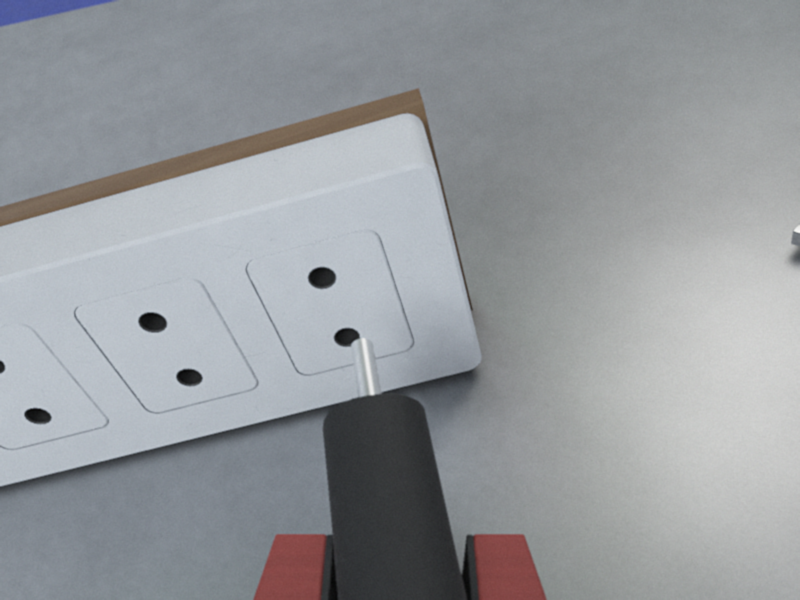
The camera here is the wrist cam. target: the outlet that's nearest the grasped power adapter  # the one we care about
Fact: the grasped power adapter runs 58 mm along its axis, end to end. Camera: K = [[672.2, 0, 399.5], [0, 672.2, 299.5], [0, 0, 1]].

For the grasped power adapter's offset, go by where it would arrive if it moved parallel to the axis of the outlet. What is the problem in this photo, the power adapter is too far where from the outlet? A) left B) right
B

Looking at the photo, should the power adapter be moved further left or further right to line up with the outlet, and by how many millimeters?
Further left, 5.3 mm

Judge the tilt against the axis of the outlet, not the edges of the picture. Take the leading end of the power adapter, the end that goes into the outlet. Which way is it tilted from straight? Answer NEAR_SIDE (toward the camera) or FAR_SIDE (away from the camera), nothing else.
NEAR_SIDE

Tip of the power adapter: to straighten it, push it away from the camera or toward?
Away

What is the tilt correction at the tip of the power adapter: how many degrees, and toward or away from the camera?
7° away from the camera

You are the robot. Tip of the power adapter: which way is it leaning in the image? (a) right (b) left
b

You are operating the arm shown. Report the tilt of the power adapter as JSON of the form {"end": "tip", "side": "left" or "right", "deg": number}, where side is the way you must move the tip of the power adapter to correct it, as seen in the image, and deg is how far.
{"end": "tip", "side": "right", "deg": 3}

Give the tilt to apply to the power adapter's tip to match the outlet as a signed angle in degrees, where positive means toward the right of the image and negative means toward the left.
+3°

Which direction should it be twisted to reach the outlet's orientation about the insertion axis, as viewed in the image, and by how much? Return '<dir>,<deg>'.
counterclockwise,14
